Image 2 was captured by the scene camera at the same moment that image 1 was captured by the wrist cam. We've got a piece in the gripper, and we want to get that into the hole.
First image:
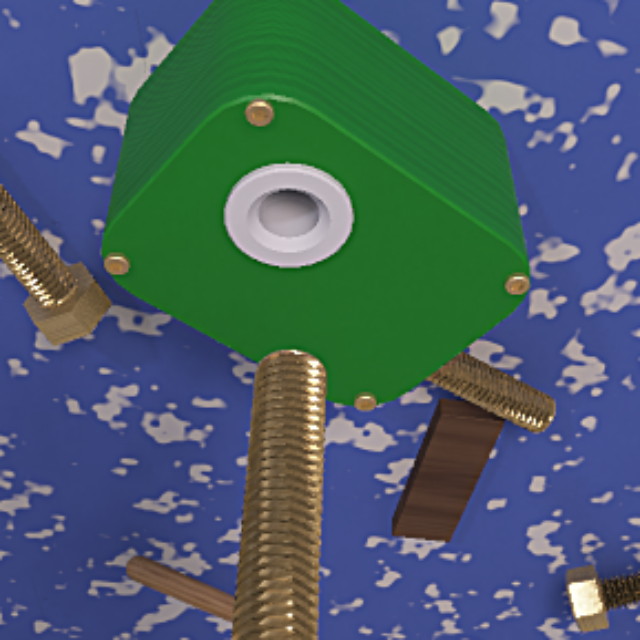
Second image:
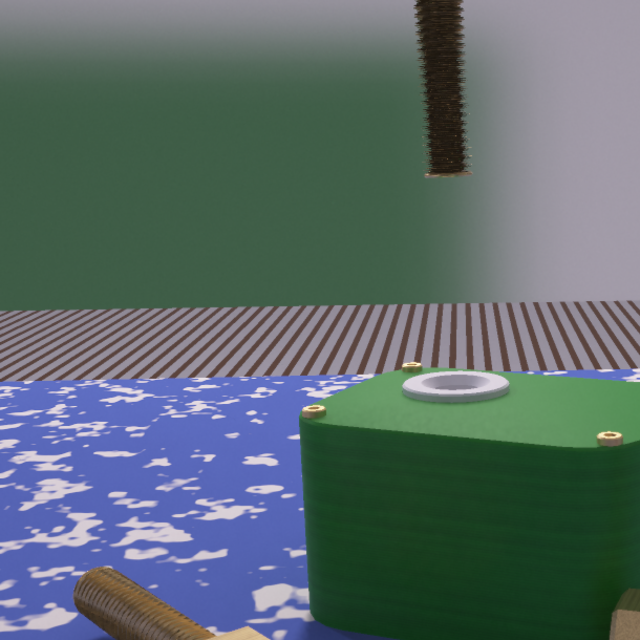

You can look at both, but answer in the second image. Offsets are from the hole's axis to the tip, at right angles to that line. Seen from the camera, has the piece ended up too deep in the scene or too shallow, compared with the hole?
Too deep
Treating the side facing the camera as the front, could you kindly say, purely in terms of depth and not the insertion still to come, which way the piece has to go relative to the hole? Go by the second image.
Toward the front
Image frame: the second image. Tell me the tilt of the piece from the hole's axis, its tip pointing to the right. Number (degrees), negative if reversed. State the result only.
+1.9
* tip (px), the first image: [291, 372]
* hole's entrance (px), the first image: [288, 220]
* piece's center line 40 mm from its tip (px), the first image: [274, 629]
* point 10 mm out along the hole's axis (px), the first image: [287, 261]
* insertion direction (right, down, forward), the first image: [0.00, -0.70, 0.72]
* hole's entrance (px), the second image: [455, 382]
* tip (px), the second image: [448, 176]
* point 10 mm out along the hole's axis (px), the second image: [454, 333]
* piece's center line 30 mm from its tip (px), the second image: [439, 17]
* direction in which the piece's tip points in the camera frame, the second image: [0.04, 0.97, 0.23]
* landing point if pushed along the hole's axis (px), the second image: [453, 375]
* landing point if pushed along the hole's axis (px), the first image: [295, 189]
